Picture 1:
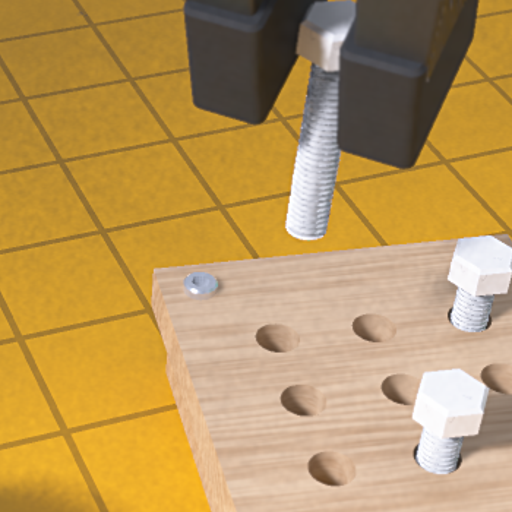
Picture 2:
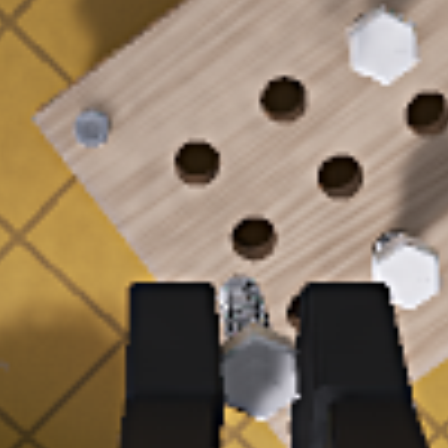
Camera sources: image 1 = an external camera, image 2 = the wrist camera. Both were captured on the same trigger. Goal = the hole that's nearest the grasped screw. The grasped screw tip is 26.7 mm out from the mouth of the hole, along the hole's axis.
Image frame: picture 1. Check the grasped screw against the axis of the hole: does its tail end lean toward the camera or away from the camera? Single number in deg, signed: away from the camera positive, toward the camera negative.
0
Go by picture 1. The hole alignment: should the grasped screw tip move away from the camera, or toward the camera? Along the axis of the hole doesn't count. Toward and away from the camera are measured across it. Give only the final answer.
toward
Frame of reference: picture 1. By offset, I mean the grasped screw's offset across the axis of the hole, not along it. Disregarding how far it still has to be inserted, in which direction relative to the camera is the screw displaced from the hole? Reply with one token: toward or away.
away
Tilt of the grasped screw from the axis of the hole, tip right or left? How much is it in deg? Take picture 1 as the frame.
left, 1°
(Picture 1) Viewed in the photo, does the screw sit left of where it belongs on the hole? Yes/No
Yes
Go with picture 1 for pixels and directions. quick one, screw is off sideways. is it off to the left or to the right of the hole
to the left
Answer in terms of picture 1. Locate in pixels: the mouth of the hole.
[303, 400]
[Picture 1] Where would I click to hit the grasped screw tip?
[305, 228]
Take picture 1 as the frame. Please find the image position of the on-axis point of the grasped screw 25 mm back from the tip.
[337, 45]
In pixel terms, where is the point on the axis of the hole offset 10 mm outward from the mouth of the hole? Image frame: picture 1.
[312, 342]
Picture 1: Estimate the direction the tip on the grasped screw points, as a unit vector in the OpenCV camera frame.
[-0.01, 0.75, 0.67]
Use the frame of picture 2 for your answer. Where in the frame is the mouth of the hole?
[254, 238]
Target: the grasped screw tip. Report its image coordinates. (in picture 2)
[239, 295]
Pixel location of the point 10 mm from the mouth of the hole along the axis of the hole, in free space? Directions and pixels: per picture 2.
[258, 258]
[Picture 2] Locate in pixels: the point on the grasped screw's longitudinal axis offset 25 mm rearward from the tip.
[256, 367]
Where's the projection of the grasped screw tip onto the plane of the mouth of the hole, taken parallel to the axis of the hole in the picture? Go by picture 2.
[230, 237]
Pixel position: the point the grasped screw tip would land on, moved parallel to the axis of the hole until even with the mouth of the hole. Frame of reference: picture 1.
[282, 391]
